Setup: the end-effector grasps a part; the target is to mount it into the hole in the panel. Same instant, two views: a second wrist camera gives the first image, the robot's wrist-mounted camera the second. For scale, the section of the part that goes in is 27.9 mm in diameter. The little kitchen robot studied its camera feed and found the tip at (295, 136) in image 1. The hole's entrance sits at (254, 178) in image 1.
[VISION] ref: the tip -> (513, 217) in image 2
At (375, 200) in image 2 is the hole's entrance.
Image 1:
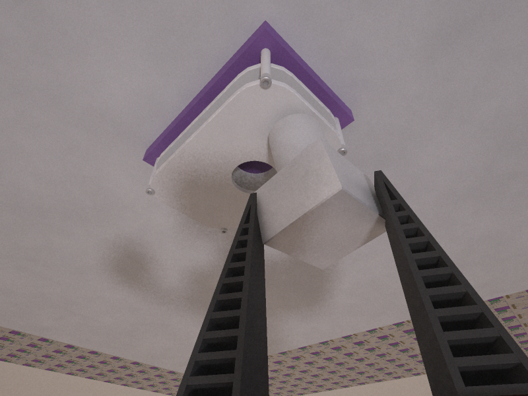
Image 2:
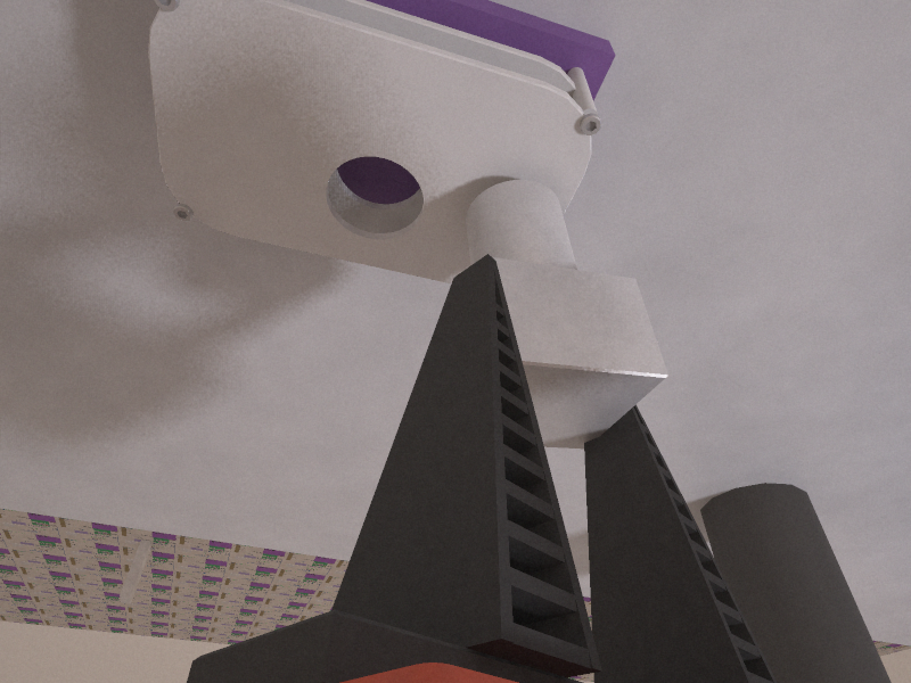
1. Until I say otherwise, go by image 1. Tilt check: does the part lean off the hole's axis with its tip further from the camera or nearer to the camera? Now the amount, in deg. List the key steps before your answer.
Tip at (295, 136)
50 mm back along its center line: (321, 208)
If it were straight, that would be at (302, 211)
The difference has a component of 0.6 px nearer to the camera
At about 1.53 px/mm, that's 0.6 / 1.53 = 0.4 mm
Its rear end leans asin(0.4 / 50) = 0° that way
Answer: 0°

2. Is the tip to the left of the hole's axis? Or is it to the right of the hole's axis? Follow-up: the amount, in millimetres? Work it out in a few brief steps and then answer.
Tip at (295, 136), hole at (254, 178)
Gap along the axis ≈ 3.8 mm
Pushed straight in, it lands at (294, 132)
Its miss has a component of 40.8 px to the right
Scale that way ≈ 1.76 px/mm
Offset = 40.8 / 1.76 = 23.2 mm
Answer: right, 23.2 mm

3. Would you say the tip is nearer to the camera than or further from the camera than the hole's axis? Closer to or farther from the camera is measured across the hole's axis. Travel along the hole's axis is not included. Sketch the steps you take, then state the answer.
Image 1: tip at (295, 136), hole at (254, 178)
Image 2: tip at (513, 217), hole at (375, 200)
Let g be the gap along the axis, d the offset away from image 1's camera, and s the offset to the right in image 1
s ≈ 23.2 mm
In image 1 it looks -22.2 mm out along the axis: 0.71 g + 0.71 d - 0.06 s = -22.2
In image 2 it looks 40.0 mm across the axis (right is positive): -0.71 d + 0.71 s = 40.0
Solving: g = 3.8 mm, d = -33.1 mm
Answer: nearer

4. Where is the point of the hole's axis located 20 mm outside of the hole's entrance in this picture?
(254, 203)

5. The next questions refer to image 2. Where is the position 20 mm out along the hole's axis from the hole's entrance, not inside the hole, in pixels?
(367, 243)

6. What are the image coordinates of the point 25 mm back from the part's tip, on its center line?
(525, 282)

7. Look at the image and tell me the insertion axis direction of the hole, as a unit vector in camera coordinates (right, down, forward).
[0.01, -0.74, 0.67]

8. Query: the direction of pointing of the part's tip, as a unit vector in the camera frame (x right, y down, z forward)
[-0.08, -0.82, 0.57]

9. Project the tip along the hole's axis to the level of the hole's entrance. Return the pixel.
(512, 210)

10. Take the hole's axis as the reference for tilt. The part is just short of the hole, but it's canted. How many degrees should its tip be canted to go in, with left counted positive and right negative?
-5°

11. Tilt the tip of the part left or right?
Right
